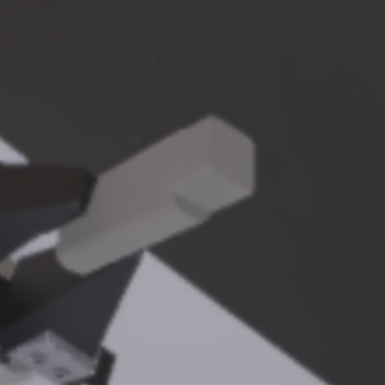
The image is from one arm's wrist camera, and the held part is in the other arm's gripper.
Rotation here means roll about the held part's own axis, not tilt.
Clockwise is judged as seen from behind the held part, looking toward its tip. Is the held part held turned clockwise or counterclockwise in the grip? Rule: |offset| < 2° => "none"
Clockwise
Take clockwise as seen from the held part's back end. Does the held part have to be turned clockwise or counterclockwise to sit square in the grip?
Counterclockwise
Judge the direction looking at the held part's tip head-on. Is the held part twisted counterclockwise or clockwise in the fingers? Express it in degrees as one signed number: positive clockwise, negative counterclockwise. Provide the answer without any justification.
-13
